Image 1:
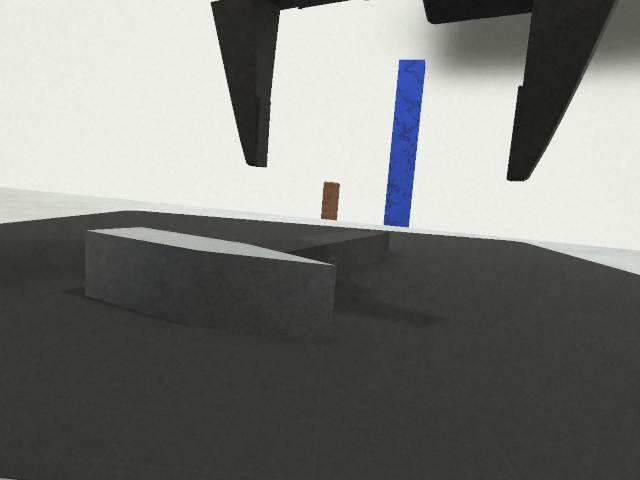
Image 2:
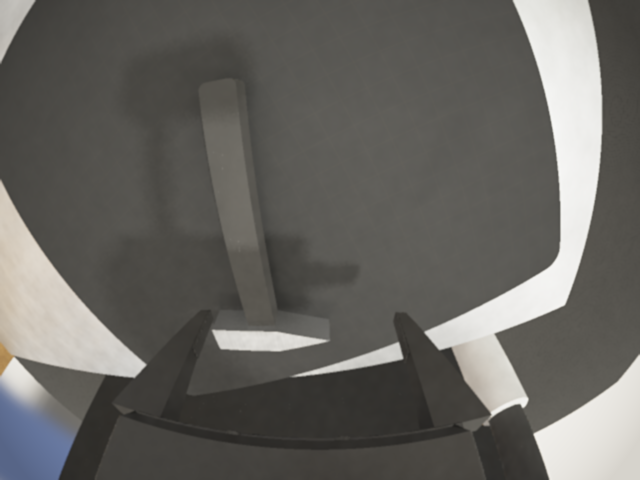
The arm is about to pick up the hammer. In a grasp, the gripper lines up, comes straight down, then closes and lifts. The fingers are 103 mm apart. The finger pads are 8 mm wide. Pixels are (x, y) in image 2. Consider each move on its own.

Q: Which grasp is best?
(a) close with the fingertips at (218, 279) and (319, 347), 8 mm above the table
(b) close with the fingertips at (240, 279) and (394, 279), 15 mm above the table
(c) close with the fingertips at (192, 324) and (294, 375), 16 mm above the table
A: (a)
